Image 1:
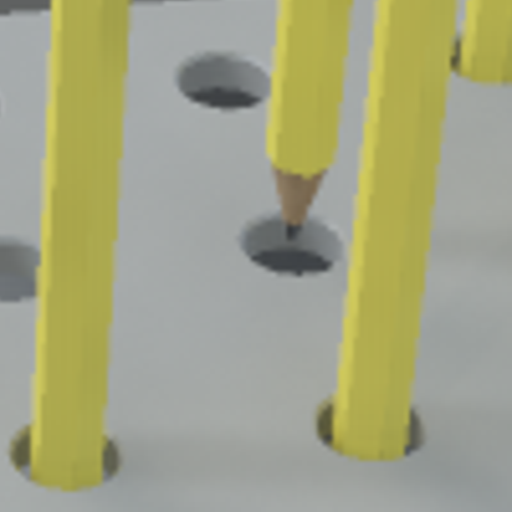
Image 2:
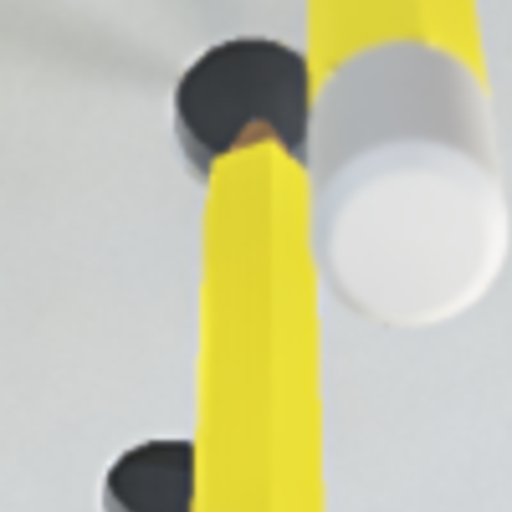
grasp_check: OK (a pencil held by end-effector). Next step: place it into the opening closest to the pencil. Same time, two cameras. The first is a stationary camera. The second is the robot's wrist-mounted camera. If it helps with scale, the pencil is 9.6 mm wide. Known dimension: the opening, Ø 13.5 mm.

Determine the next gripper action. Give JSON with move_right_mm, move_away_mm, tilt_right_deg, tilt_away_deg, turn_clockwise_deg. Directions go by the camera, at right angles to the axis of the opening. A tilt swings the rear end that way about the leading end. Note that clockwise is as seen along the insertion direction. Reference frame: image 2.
{"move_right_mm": -0.7, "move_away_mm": 0.6, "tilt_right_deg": 0, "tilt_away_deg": 1, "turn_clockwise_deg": 0}
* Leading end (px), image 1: (291, 238)
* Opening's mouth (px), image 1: (293, 242)
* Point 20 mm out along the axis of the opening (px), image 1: (305, 121)
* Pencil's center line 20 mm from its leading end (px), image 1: (304, 118)
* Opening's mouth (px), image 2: (250, 119)
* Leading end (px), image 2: (258, 119)
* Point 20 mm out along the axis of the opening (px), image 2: (250, 233)
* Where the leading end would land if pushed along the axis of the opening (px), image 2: (258, 112)
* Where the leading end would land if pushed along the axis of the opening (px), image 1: (291, 245)
